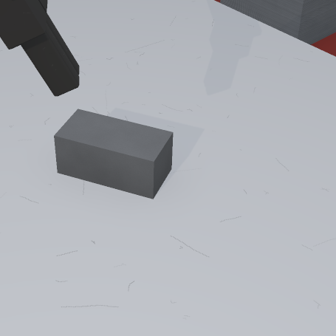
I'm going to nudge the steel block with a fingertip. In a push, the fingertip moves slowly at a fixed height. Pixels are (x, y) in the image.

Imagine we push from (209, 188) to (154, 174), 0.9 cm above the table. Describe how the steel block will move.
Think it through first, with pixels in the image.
In the image, it goes mostly left.
The center of mass is at (114, 152). Projected to the push's height, it's at (114, 162).
The push's line passes through the center of mass.
Pushing left, through the center of mass, slides it with almost no turn.
Answer: It slides along with almost no turn.
